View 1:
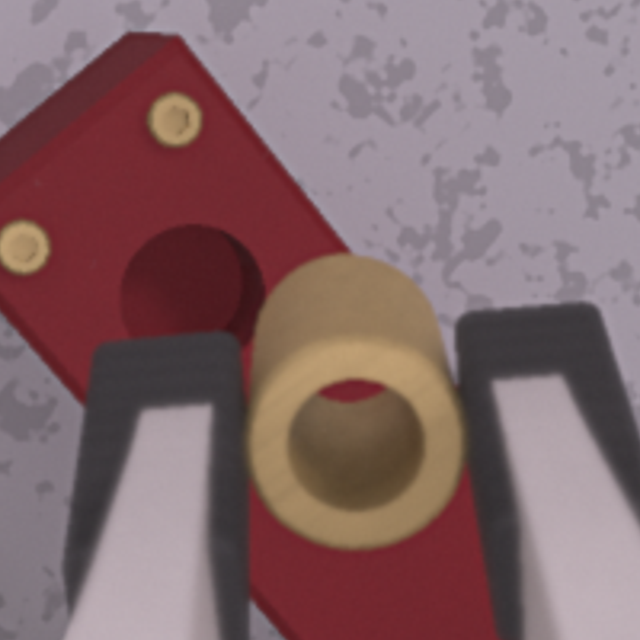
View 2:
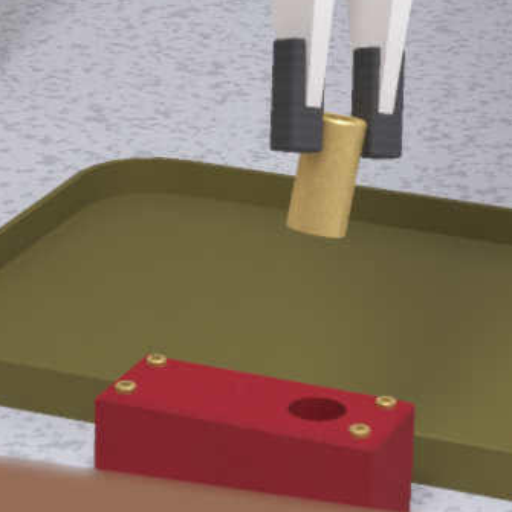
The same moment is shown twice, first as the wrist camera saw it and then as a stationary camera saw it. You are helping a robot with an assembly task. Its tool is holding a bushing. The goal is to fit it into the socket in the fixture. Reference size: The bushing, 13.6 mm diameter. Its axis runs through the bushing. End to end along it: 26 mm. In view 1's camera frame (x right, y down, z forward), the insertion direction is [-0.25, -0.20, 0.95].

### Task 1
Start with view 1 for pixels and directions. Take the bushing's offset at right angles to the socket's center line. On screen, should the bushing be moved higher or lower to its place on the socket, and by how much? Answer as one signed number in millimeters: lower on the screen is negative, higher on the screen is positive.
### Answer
-2 mm
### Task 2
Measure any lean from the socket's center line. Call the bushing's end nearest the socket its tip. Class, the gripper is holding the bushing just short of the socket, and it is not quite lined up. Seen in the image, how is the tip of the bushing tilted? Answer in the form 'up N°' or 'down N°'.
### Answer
up 4°
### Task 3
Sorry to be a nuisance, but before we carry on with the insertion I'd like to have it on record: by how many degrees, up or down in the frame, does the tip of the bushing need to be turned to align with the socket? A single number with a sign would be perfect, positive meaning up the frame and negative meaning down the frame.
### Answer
-4°
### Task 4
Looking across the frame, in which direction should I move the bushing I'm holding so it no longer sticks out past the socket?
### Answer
To the left.
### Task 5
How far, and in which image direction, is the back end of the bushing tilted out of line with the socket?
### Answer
13° to the left
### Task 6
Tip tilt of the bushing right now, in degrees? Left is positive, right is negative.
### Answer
-13°
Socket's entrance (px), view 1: (193, 298)
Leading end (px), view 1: (348, 346)
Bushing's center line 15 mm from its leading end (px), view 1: (352, 398)
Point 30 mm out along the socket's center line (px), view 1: (257, 345)
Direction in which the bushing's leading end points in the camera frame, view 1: [-0.03, -0.28, 0.96]
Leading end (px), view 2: (315, 230)
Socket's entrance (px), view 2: (317, 409)
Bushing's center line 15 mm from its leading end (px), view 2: (327, 166)
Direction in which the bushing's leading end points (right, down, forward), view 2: [-0.18, 0.97, 0.16]
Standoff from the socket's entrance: 46 mm
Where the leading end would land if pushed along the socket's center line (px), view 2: (309, 415)
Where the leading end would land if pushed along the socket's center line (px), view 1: (229, 273)
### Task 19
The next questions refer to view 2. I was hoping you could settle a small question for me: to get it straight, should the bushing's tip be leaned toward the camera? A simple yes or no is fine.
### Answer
No
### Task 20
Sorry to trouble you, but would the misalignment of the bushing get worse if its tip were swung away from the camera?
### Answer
No
